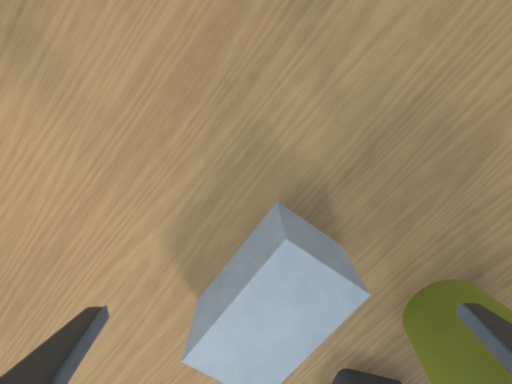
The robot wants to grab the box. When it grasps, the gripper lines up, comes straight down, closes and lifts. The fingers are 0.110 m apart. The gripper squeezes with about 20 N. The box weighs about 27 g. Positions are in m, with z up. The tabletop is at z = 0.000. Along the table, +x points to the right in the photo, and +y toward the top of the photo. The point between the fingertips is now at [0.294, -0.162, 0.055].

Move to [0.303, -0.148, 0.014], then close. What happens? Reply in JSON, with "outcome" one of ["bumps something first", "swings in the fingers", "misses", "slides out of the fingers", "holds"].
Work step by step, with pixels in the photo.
Open fingertips: [170, 216] and [424, 215]
Their height above the table: 0.014 m
Way in: clear.
The fingers overlap it by 0.023 m from their tips.
They meet a corner or a slope.
That's too steep for friction to hold.
Answer: {"outcome": "slides out of the fingers"}

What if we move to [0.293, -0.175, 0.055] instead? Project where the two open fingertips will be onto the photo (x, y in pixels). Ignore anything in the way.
[112, 342] and [446, 339]
